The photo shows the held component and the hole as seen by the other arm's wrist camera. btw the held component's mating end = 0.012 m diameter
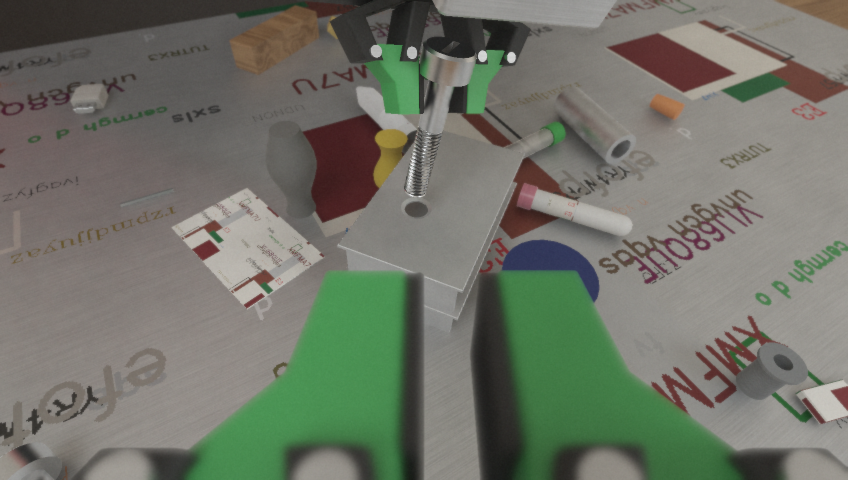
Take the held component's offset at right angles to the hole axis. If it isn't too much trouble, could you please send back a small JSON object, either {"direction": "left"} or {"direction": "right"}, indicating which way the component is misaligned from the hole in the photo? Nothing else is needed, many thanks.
{"direction": "left"}

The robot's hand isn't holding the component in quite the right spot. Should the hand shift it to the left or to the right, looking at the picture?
It should shift it to the right.

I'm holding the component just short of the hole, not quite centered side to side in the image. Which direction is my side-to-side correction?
Rightward.

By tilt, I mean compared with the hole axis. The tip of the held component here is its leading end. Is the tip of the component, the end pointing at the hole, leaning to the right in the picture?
No

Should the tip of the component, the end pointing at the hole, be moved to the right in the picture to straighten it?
Yes

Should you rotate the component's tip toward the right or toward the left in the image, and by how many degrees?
Toward the right, 9.4°

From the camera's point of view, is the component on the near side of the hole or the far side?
The near side.

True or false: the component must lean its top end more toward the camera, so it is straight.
True

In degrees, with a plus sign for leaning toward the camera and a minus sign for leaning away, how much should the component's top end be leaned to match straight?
+5.4°

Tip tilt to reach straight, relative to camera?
5.4° away from the camera.
